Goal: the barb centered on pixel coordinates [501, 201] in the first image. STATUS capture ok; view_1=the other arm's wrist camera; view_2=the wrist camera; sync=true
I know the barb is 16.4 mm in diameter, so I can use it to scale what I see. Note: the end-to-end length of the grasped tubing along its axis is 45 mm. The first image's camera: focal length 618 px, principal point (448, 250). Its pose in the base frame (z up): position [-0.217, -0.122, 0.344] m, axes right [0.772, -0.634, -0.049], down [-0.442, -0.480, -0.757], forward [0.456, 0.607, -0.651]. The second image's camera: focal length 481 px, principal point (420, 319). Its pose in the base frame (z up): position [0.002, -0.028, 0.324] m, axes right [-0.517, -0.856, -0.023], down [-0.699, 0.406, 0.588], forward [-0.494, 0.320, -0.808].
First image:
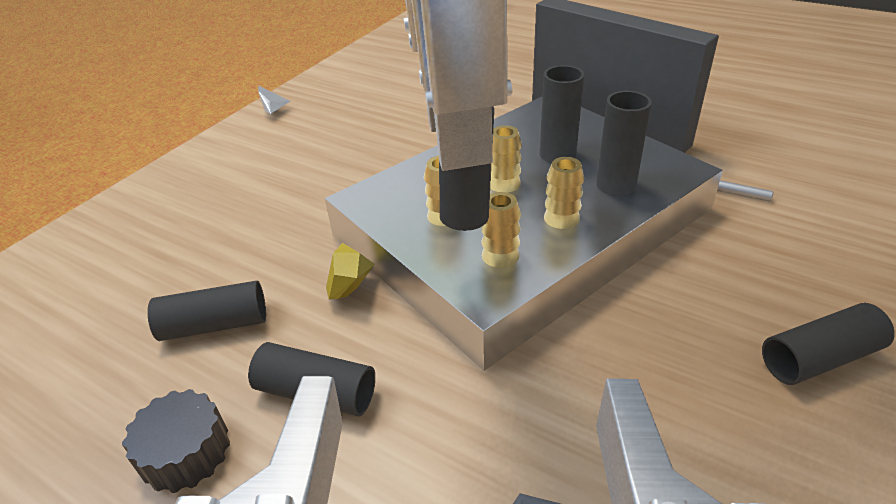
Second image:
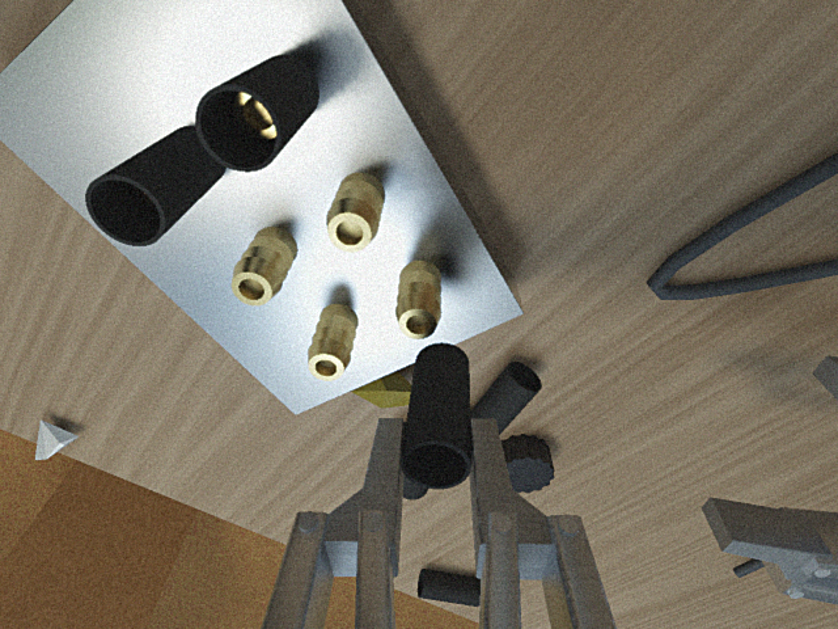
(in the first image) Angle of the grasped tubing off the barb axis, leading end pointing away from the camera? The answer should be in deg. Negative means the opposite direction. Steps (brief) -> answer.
Leading end at (464, 216)
20 mm back along its center line: (465, 172)
If it were straight, that would be at (462, 174)
The difference has a component of 1.9 px farther from the camera
At about 1.51 px/mm, that's 1.9 / 1.51 = 1.3 mm
Its tail end leans asin(1.3 / 20) = 4° that way, so its leading end points closer to the camera
Answer: -4
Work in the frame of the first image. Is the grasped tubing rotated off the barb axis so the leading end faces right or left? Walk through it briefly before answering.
Leading end at (464, 216)
20 mm back along its center line: (465, 172)
If it were straight, that would be at (462, 174)
The difference has a component of 2.8 px right
At about 2.7 px/mm, that's 2.8 / 2.7 = 1.0 mm
Its tail end leans asin(1.0 / 20) = 3° that way, so its leading end points left
Answer: Left
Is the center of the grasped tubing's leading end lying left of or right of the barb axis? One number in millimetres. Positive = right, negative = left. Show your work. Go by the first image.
Leading end at (464, 216), barb at (501, 201)
Gap along the axis ≈ 0.9 mm
Pushed straight on, it lands at (464, 218)
Its miss has a component of 37.1 px left
Scale that way ≈ 2.52 px/mm
Offset = 37.1 / 2.52 = 14.7 mm
Answer: -14.7
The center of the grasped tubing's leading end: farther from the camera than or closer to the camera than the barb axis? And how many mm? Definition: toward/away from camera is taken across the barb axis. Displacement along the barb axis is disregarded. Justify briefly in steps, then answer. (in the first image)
The first image: leading end at (464, 216), barb at (501, 201)
The second image: leading end at (442, 364), barb at (417, 324)
Let g be the gap along the axis, d the offset away from the first image's camera, and s the offset to the right in the first image
s ≈ -14.7 mm
In the first image it looks -6.2 mm out along the axis: 0.81 g + 0.59 d + 0.02 s = -6.2
In the second image it looks 9.1 mm across the axis (right is positive): -0.99 d + 0.13 s = 9.1
Solving: g = 0.8 mm, d = -11.1 mm
Answer: Closer, 11.1 mm
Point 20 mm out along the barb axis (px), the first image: (501, 158)
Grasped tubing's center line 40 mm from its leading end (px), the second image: (436, 451)
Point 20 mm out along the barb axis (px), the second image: (416, 364)
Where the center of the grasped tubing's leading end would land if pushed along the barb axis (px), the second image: (442, 362)
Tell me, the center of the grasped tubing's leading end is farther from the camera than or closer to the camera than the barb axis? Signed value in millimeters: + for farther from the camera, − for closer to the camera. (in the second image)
16.5
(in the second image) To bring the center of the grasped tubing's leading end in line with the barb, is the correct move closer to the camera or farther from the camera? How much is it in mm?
Closer, 16.5 mm
